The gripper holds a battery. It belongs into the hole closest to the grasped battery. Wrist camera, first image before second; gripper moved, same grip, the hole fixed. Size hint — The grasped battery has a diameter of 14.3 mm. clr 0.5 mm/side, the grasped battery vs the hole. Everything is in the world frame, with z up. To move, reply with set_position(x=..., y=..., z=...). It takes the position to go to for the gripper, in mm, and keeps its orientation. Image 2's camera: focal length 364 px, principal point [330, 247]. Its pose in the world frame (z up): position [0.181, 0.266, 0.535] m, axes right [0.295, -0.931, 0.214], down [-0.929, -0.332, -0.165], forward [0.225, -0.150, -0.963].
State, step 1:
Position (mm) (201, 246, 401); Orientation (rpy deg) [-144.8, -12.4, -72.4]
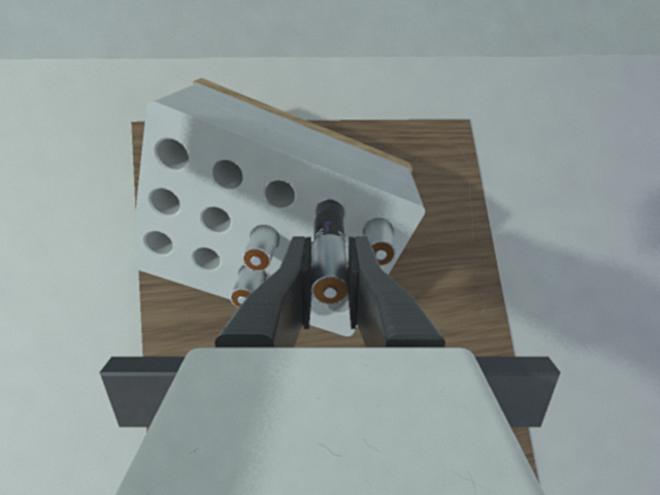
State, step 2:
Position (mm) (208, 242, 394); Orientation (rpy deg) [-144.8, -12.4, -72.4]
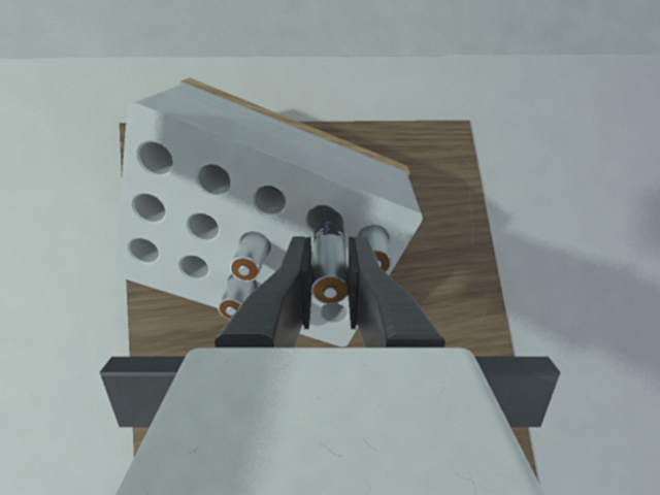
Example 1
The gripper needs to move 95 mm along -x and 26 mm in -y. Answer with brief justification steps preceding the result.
Now at (208, 242, 394)
Move by (-95, -26, 0)
x: 208 - 95 = 113
y: 242 - 26 = 216
z: 394 + 0 = 394
Answer: set_position(x=113, y=216, z=394)
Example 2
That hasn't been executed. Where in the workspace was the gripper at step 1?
(201, 246, 401)
